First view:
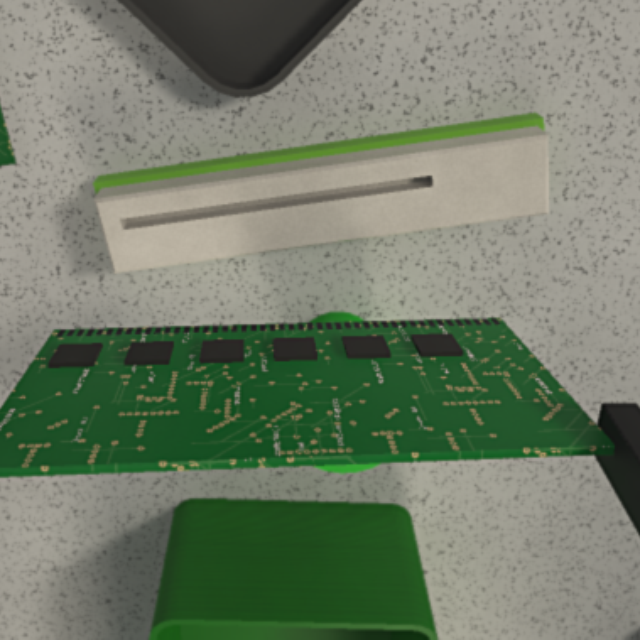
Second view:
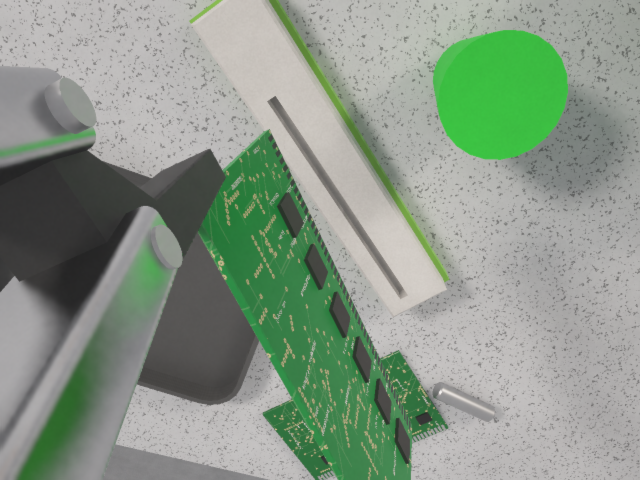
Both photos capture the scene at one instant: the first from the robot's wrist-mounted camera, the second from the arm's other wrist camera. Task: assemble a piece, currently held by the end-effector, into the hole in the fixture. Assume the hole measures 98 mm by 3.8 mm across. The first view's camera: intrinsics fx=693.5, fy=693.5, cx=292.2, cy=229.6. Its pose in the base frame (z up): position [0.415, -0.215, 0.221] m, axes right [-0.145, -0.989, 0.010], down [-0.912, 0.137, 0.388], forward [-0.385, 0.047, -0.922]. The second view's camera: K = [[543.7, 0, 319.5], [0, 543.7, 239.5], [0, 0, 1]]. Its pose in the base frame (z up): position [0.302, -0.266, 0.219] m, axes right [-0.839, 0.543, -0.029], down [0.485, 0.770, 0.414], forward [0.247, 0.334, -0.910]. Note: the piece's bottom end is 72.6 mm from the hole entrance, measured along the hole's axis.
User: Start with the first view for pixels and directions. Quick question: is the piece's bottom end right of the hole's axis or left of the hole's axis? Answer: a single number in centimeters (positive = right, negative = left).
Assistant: 0.2
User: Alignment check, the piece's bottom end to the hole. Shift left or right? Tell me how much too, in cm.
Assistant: Left, 0.2 cm
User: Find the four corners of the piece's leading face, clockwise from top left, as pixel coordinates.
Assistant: (66, 328), (489, 317), (488, 324), (66, 335)
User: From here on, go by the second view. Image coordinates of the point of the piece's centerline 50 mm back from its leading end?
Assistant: (312, 428)
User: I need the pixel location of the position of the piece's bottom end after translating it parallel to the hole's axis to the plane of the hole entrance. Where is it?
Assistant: (343, 199)
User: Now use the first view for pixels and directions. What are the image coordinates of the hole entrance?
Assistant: (275, 203)
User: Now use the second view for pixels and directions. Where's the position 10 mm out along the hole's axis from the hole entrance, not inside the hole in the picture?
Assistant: (343, 215)
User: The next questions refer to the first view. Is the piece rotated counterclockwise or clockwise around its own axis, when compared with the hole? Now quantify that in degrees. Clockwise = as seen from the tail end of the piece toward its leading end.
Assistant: Clockwise, 8°
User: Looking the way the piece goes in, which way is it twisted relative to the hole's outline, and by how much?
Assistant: Clockwise, 8°
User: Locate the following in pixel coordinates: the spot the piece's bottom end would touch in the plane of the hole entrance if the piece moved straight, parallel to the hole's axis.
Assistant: (282, 206)
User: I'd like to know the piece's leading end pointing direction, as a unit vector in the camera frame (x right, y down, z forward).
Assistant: [-0.06, -0.26, 0.96]
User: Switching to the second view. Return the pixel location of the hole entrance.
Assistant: (342, 205)
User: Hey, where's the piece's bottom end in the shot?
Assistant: (345, 293)
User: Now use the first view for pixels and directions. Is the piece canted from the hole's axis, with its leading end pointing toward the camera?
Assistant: No
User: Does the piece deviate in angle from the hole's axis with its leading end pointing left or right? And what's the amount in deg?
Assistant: Left, 2°
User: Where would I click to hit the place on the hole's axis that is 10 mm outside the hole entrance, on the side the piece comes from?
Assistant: (275, 214)
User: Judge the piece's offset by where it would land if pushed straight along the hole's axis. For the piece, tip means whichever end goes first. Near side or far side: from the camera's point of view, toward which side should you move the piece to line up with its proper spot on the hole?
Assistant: Near side
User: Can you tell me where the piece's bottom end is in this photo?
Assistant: (281, 326)
